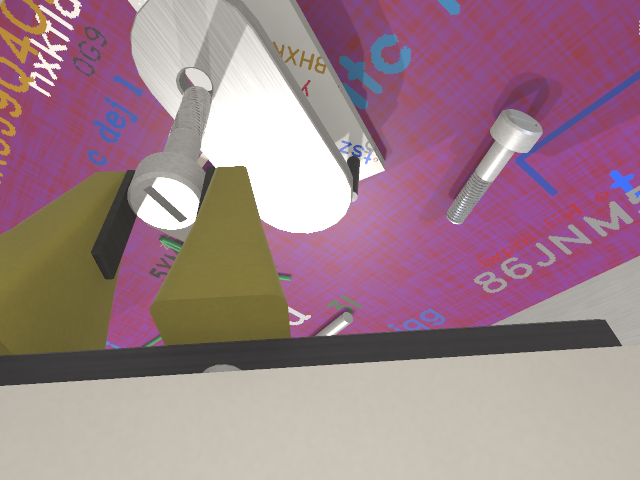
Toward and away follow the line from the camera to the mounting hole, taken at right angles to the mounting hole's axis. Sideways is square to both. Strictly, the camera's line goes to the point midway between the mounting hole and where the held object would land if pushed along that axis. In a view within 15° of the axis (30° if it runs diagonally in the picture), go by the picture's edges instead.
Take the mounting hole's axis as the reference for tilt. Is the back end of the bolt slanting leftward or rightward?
It slants rightward.
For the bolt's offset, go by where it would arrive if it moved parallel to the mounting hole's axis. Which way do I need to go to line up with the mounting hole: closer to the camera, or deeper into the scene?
Closer to the camera.
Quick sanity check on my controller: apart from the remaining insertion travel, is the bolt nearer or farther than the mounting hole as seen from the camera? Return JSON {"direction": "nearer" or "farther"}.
{"direction": "farther"}
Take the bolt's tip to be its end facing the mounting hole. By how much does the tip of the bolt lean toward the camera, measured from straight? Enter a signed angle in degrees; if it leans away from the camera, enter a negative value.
-7°
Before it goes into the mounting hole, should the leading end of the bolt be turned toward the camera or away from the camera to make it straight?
toward
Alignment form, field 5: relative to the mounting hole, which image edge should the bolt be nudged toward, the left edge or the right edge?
Left edge
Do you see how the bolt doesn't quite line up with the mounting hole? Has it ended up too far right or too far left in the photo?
It's ended up too far right.
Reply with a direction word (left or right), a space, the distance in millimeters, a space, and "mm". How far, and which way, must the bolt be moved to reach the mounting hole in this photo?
left 2.6 mm
